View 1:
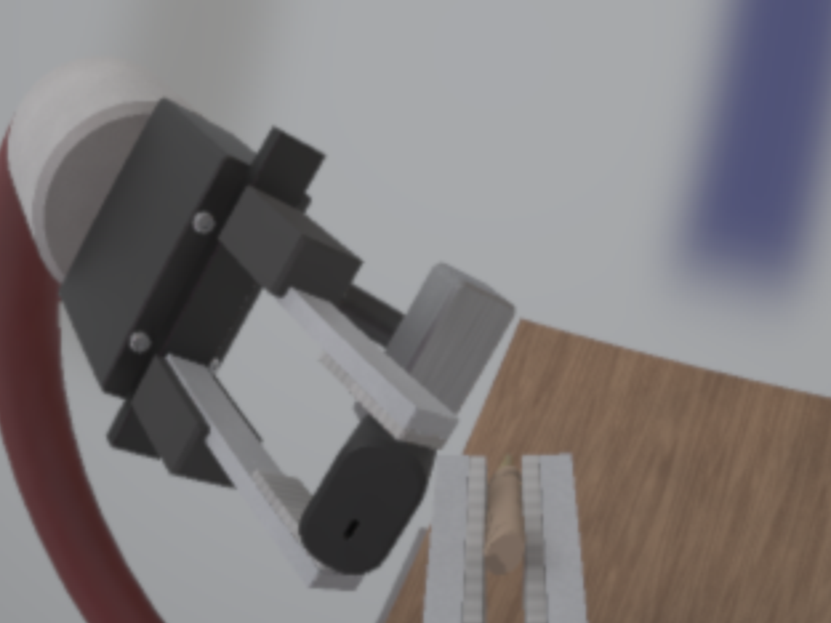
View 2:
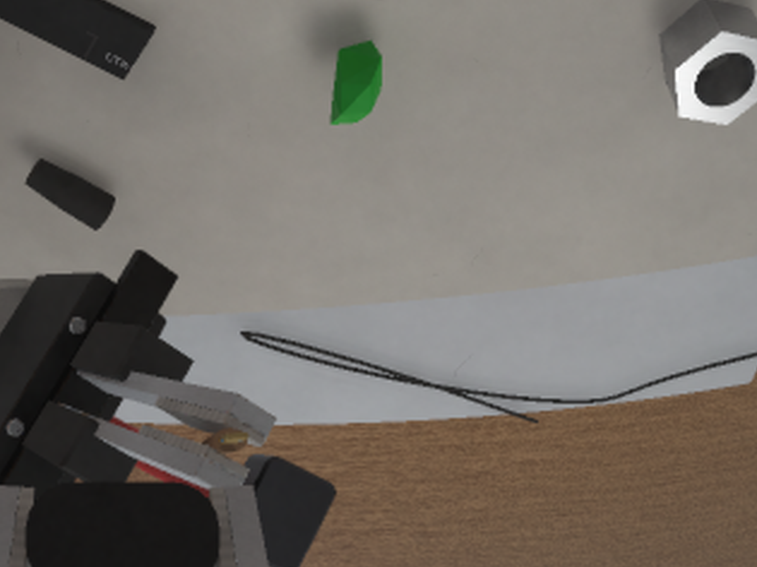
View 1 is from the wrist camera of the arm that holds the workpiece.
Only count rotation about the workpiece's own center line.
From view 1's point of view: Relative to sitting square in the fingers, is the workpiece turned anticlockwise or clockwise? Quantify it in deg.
29 degrees clockwise
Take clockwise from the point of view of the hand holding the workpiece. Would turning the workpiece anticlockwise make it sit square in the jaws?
yes
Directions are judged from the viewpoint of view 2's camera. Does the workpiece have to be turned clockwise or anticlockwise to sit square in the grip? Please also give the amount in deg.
29 degrees clockwise
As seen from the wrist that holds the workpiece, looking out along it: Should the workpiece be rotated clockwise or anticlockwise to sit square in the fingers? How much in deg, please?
29 degrees anticlockwise
